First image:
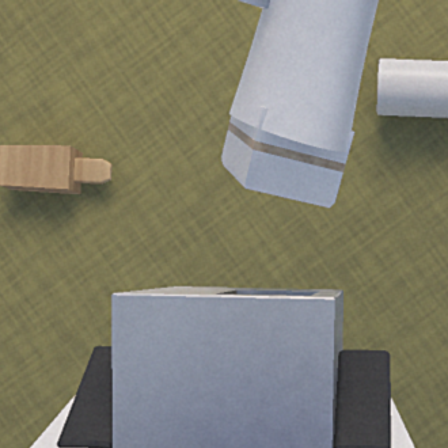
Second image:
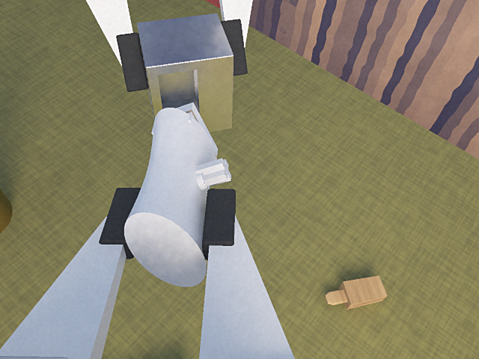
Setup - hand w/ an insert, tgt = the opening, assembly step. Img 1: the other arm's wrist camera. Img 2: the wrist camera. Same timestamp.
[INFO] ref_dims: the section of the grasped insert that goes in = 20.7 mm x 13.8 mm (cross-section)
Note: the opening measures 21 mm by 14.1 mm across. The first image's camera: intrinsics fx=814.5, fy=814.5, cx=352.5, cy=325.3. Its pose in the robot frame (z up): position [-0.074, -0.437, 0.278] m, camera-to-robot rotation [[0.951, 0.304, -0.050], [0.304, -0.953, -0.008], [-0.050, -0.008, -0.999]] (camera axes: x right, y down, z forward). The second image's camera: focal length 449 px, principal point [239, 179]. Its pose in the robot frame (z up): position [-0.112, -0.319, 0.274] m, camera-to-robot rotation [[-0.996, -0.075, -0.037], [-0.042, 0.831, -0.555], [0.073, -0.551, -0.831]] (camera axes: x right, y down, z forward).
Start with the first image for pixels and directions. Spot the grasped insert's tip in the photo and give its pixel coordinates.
[273, 184]

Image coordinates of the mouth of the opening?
[270, 292]

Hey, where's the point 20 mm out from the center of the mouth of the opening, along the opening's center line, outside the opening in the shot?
[272, 163]

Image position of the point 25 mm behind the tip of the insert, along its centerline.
[315, 22]

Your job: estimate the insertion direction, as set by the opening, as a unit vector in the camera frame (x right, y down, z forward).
[-0.02, 1.00, 0.07]

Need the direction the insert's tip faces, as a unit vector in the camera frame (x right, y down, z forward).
[-0.27, 0.92, 0.27]

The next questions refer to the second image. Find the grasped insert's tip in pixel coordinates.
[188, 130]

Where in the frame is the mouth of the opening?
[179, 94]

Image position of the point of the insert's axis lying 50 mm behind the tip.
[169, 237]

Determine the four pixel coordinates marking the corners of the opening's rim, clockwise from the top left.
[157, 75], [197, 69], [199, 112], [163, 118]

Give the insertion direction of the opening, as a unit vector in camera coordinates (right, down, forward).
[-0.25, -0.77, 0.59]

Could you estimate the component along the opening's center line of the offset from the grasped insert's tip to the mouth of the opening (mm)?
16.9 mm

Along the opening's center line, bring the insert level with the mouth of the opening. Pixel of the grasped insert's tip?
[180, 98]

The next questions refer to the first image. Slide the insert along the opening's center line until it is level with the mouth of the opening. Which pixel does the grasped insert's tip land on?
[272, 292]

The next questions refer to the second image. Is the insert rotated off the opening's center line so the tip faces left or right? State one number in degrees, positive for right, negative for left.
+14

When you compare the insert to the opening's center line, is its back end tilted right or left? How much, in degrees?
left, 14°

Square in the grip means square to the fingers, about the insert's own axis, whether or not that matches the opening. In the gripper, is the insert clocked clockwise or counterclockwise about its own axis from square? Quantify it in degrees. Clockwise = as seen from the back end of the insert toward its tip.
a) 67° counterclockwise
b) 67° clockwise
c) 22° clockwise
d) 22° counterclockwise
d

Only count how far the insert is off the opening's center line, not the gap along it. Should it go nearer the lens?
Yes

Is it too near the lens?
No

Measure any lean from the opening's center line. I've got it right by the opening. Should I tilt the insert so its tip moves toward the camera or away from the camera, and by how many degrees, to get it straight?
Tip toward the camera, 13°

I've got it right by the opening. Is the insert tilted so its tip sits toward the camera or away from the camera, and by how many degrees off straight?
Tip away from the camera, 13°

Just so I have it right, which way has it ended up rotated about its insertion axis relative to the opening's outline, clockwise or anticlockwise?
Anticlockwise

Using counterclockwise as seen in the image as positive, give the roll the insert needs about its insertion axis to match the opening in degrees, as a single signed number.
-22

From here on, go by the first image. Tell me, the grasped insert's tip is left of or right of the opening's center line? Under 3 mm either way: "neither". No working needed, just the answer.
neither

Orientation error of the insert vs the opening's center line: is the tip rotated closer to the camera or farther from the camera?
farther
